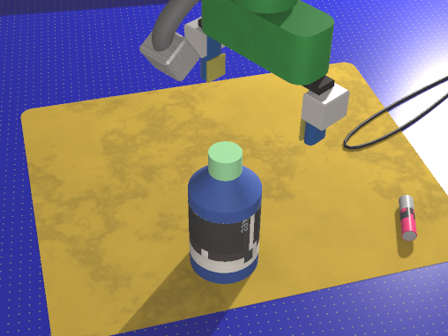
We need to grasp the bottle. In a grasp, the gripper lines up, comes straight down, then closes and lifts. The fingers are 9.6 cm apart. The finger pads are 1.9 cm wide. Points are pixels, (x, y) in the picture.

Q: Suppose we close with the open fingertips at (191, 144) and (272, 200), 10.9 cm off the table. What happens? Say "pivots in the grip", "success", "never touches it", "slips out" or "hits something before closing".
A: success
